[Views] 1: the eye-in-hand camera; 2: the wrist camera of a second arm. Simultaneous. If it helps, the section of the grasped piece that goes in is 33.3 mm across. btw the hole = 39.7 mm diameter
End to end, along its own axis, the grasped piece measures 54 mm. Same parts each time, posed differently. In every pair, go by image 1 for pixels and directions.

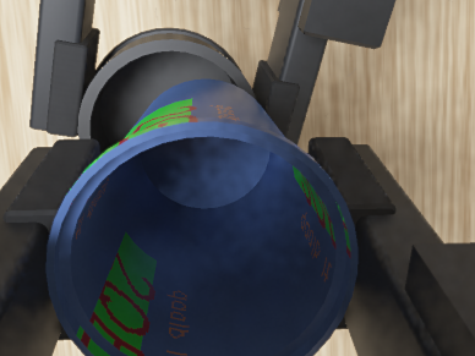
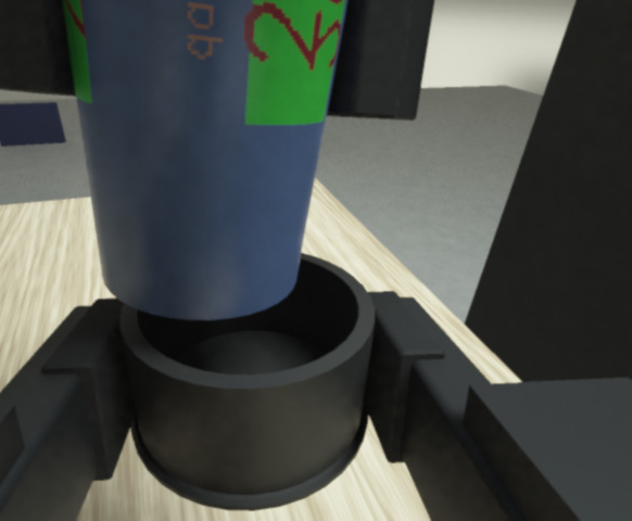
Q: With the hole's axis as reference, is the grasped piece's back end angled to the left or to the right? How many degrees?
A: 5 degrees left

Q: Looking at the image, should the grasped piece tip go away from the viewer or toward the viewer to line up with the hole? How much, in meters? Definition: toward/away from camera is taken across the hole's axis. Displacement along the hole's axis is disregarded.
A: 0.0040 m toward
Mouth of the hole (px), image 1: (172, 130)
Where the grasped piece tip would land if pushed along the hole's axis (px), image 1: (203, 139)

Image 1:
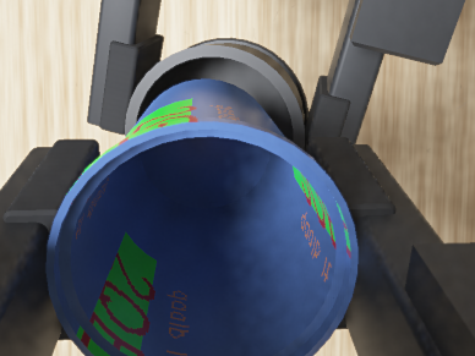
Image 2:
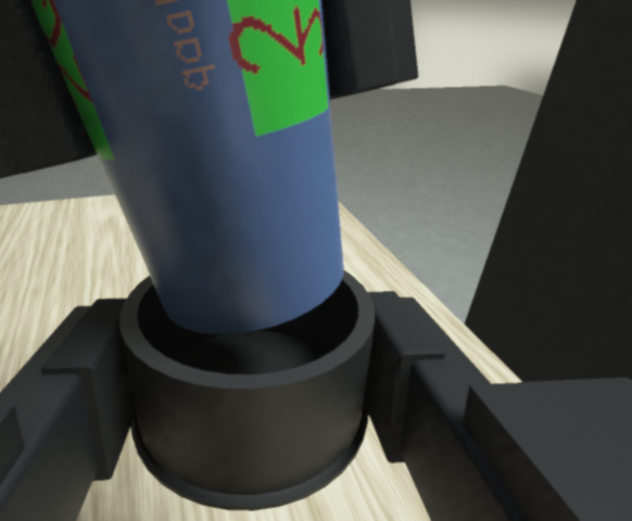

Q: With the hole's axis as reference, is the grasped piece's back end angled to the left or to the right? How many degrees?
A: 11 degrees right

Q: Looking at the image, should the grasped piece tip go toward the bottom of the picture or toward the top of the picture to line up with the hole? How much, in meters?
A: 0.0017 m up
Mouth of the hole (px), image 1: (212, 137)
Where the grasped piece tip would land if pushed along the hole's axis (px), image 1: (208, 143)

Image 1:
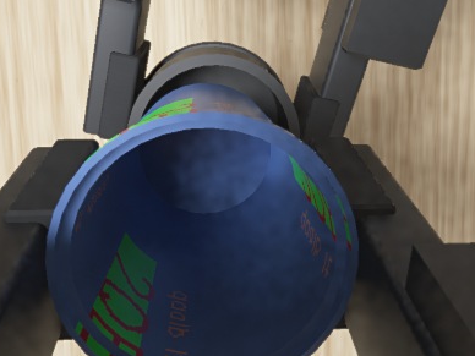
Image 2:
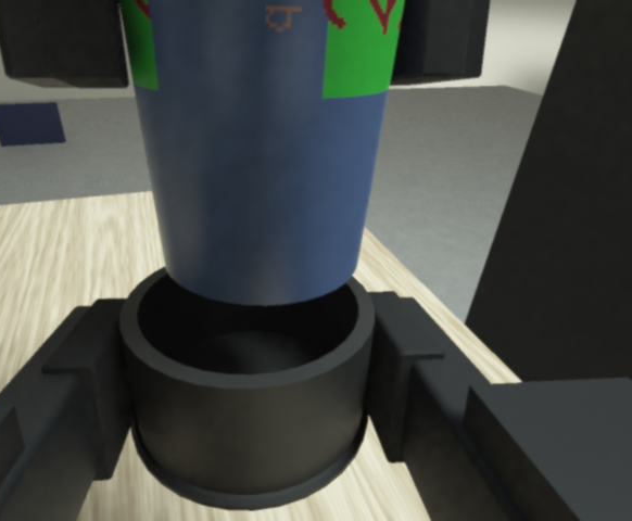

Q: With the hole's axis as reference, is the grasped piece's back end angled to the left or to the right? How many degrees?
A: 0 degrees

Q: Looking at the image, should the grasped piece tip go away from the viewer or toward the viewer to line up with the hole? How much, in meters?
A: 0.0002 m away
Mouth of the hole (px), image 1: (214, 140)
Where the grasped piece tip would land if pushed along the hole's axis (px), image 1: (205, 140)

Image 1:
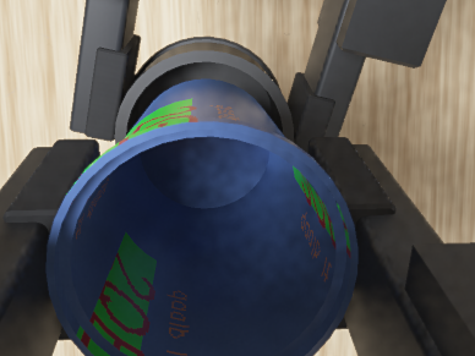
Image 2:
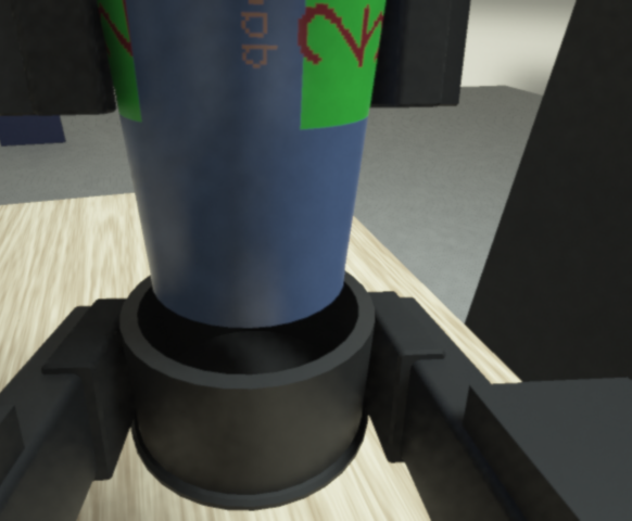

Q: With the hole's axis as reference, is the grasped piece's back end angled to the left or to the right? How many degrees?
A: 0 degrees

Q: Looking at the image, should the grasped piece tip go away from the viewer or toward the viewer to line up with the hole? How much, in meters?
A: 0.0000 m
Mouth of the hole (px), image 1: (205, 139)
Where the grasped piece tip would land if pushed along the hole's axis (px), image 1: (205, 139)

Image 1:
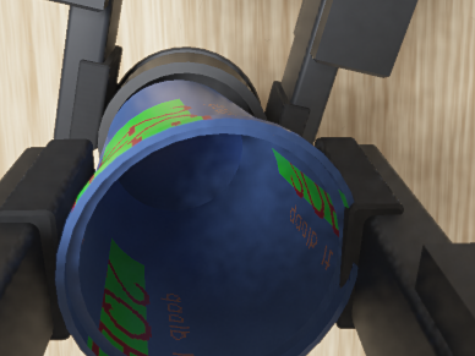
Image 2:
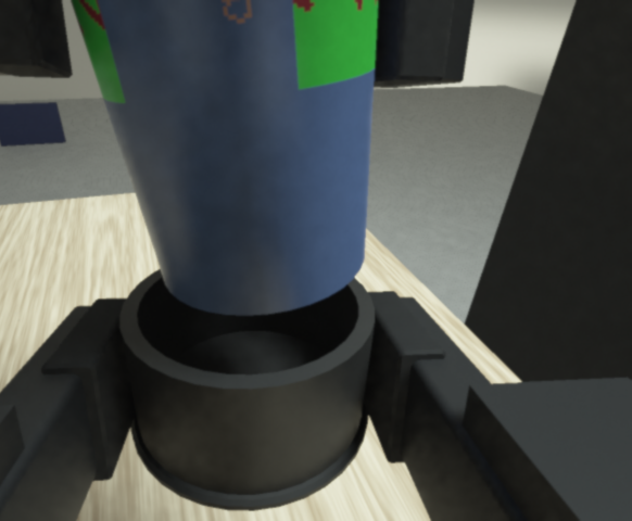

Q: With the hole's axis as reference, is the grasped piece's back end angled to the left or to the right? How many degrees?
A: 7 degrees right

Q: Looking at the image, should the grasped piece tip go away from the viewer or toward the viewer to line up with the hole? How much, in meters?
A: 0.0030 m away
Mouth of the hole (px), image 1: (186, 147)
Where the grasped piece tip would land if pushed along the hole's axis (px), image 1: (178, 136)

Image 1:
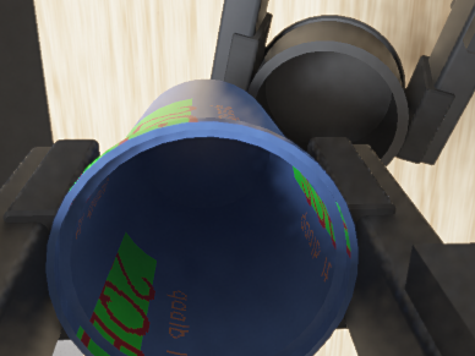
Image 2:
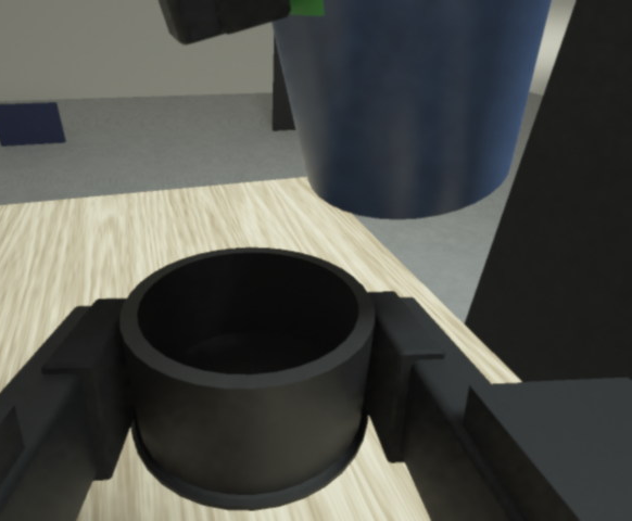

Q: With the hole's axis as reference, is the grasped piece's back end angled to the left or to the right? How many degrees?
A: 12 degrees right
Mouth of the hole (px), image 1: (323, 119)
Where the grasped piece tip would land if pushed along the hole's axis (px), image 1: (229, 107)
